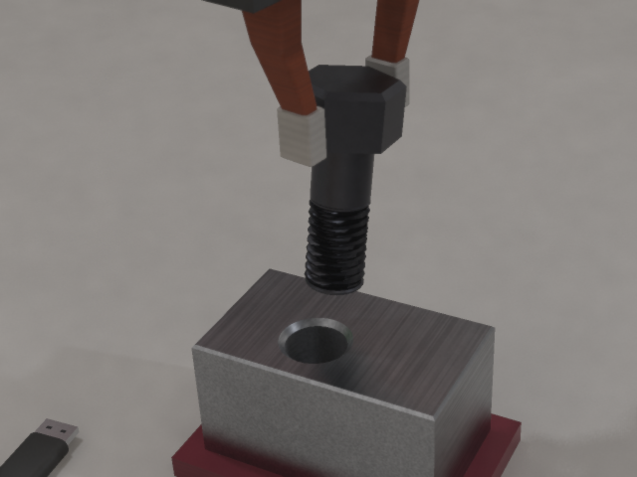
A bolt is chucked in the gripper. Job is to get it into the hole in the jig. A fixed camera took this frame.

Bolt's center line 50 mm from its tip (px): [344, 140]
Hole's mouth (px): [315, 340]
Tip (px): [333, 282]
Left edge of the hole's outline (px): [284, 341]
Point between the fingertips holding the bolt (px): [347, 130]
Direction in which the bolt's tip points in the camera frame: [-0.06, 0.90, 0.43]
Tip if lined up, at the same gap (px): [313, 293]
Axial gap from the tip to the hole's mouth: 19 mm
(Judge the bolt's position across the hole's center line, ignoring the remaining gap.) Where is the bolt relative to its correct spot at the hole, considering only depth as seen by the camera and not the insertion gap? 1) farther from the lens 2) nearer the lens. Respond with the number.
1
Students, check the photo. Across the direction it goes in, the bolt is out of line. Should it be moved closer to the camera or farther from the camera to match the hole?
Closer
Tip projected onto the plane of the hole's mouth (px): [336, 328]
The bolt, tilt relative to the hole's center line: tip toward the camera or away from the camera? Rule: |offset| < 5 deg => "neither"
Toward
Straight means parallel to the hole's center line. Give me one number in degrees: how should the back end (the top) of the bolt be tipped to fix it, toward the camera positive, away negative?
+7°
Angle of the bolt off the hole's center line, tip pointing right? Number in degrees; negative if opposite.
-6
